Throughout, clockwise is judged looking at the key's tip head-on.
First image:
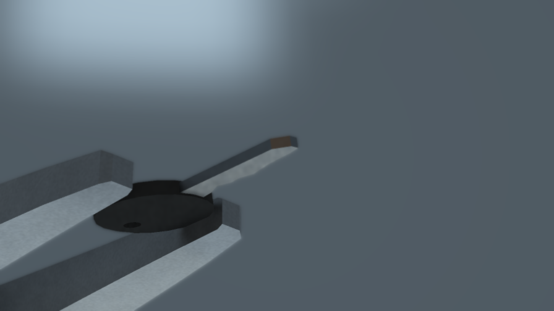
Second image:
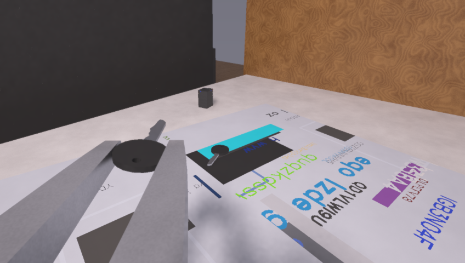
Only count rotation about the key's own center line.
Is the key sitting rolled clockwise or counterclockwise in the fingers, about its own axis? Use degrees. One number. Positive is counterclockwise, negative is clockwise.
10

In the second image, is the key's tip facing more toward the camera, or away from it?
Away
